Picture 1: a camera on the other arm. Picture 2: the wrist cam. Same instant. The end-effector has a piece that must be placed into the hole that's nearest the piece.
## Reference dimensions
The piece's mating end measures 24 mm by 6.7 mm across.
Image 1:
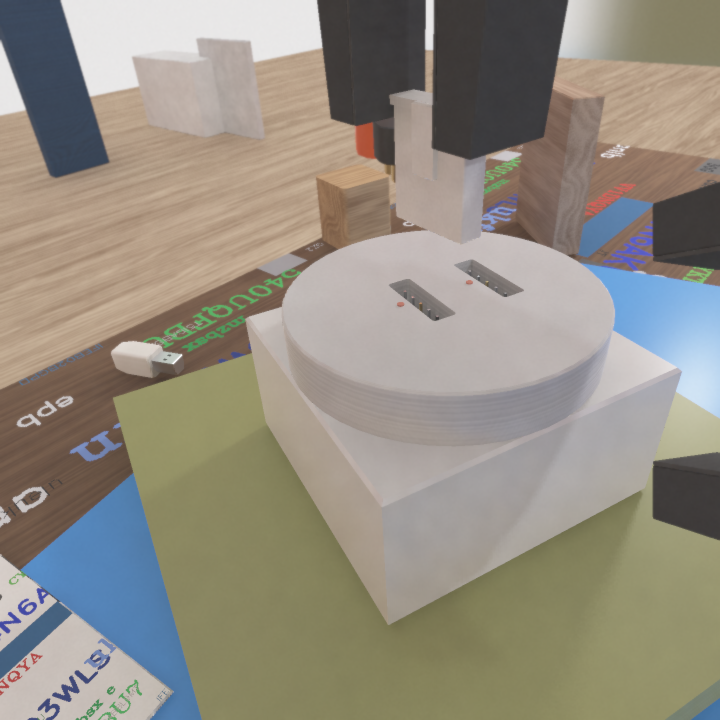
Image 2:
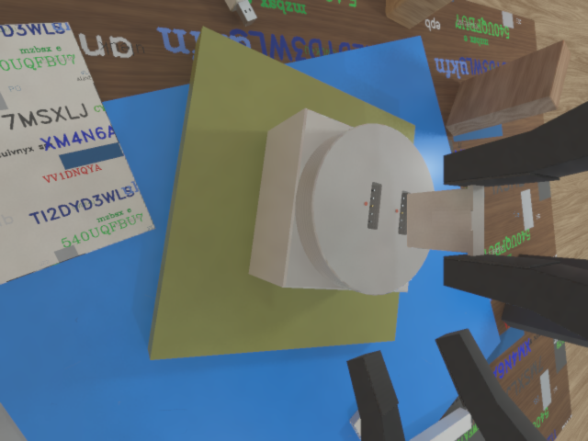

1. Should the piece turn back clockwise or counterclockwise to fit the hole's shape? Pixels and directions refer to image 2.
clockwise
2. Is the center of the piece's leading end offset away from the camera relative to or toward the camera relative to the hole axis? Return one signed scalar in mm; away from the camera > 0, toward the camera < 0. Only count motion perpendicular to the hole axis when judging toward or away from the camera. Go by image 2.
-1.8
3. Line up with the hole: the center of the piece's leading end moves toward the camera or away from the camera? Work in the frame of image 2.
away
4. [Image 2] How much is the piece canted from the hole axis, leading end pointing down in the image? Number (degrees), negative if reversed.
-0.3
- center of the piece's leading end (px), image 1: (436, 226)
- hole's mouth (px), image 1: (420, 298)
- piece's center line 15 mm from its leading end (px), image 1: (437, 164)
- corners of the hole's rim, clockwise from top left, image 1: (387, 284), (408, 278), (457, 313), (433, 321)
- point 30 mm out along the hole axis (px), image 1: (420, 193)
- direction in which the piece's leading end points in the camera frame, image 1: [0.06, 0.81, 0.58]
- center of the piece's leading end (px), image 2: (411, 220)
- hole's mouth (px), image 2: (374, 205)
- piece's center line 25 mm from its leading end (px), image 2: (467, 220)
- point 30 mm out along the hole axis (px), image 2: (425, 202)
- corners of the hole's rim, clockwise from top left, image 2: (372, 181), (382, 184), (377, 230), (367, 228)
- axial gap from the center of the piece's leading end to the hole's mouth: 24.0 mm
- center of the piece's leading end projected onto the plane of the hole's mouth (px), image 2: (372, 220)
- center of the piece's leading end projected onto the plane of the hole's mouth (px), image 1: (435, 311)
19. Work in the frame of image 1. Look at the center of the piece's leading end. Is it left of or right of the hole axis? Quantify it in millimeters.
right, 4.0 mm
